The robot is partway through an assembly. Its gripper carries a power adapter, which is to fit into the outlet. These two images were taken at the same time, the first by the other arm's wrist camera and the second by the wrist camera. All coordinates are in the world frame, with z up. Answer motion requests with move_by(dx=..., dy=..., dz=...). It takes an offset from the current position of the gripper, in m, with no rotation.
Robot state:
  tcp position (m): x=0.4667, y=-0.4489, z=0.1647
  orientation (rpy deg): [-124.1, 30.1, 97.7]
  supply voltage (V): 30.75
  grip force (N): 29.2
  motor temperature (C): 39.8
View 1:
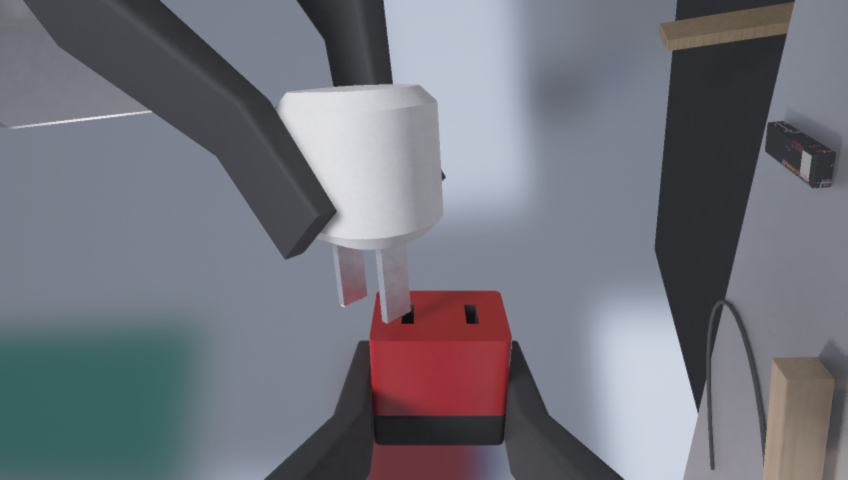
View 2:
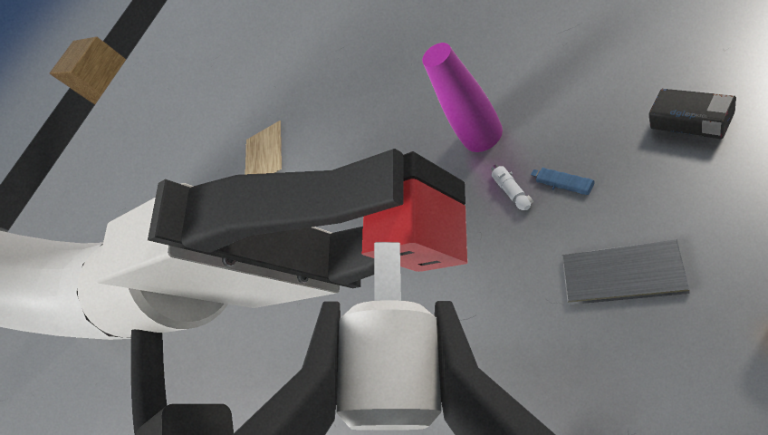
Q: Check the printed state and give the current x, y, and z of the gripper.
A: x=0.4667, y=-0.4489, z=0.1647

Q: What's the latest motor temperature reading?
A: 39.8 C
